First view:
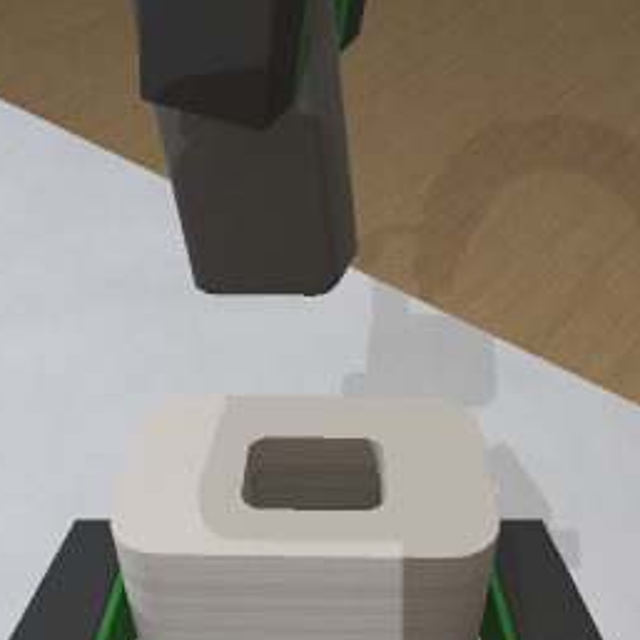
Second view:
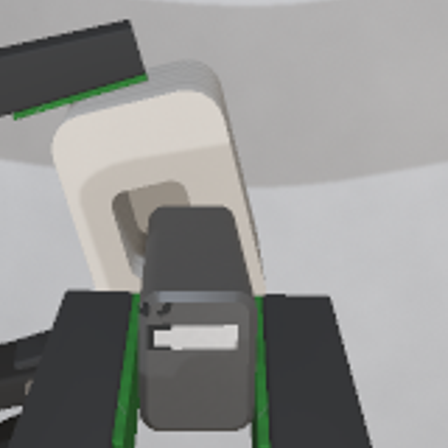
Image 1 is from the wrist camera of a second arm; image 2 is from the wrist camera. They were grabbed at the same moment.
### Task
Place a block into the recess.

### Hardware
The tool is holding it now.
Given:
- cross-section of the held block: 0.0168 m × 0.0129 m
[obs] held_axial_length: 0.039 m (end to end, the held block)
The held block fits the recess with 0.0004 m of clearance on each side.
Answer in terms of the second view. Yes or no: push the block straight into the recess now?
No. Tilt the block's back end 7 deg to the far side, pivoting on its tip. Turn it 14 deg counterclockwise, as seen from its back end. Shift the block 6 mm left and 6 mm to the far side. Then guide it straight in.
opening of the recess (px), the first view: [314, 471]
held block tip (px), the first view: [278, 273]
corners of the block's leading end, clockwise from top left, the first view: [235, 253], [353, 253], [328, 296], [200, 294]
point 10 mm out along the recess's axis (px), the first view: [313, 407]
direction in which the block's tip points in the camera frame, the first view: [0.12, 0.81, 0.57]
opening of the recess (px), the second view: [158, 231]
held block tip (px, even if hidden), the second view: [191, 258]
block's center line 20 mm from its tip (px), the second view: [194, 305]
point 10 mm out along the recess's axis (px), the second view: [155, 254]
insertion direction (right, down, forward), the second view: [0.00, -0.39, 0.92]
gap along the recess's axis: 23 mm
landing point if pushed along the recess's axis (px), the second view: [192, 201]
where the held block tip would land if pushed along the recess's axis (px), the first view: [285, 434]
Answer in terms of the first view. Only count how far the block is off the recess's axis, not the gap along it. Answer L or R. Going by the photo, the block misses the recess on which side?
L
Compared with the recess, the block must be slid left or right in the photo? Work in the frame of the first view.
Right
